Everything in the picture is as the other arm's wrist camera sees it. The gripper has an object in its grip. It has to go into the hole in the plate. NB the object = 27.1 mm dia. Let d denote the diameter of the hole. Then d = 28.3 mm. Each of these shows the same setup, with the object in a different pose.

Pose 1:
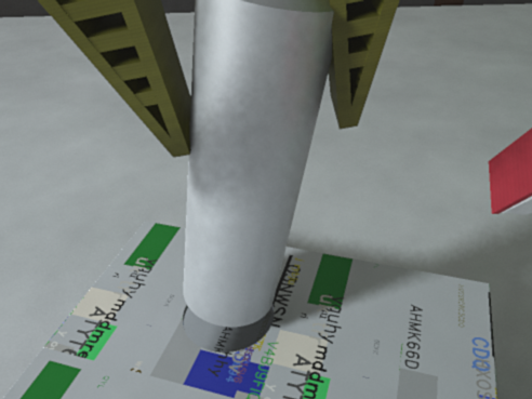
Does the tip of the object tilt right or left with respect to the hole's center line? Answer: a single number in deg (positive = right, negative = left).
-11

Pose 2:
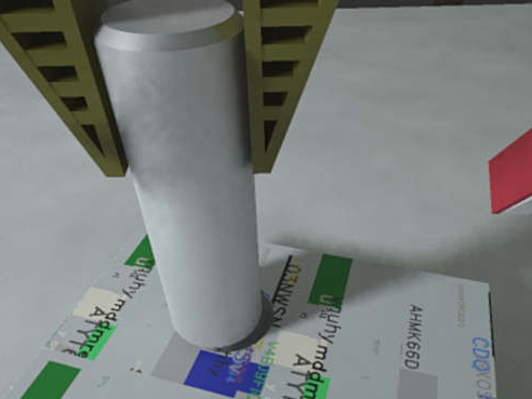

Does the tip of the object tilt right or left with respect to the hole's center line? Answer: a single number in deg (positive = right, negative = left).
0

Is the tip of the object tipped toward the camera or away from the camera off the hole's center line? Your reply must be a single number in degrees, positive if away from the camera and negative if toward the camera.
1

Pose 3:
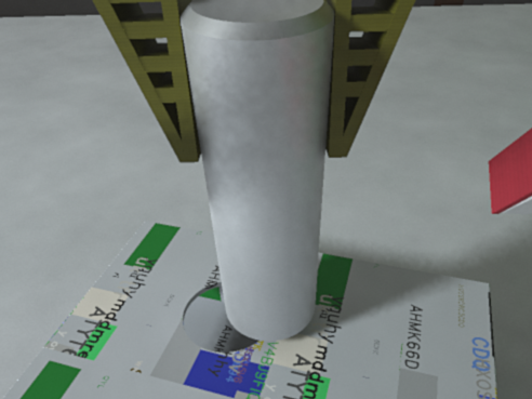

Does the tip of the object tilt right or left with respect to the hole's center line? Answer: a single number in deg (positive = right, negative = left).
0

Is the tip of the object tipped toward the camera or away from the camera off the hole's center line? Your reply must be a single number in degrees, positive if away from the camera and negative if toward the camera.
1
